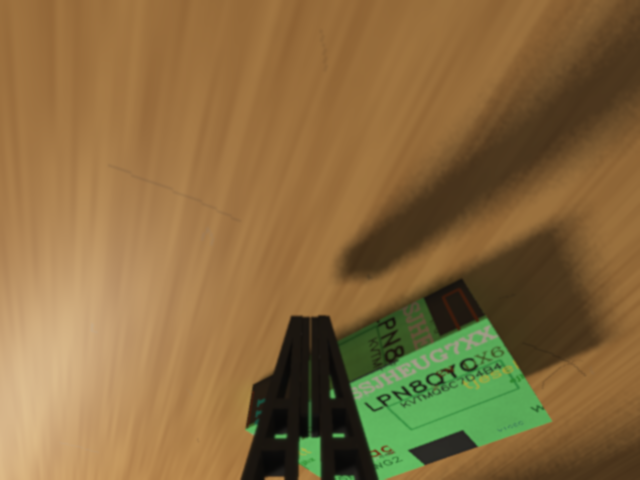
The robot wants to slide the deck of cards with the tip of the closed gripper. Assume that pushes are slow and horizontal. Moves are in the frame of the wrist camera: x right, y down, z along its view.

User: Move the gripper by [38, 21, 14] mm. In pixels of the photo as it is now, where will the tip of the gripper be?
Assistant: [426, 379]

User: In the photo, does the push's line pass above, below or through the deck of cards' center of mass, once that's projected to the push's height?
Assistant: Above it

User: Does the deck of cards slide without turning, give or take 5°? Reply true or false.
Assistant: false

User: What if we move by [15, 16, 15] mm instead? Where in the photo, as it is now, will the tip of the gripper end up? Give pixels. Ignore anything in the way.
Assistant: [356, 362]
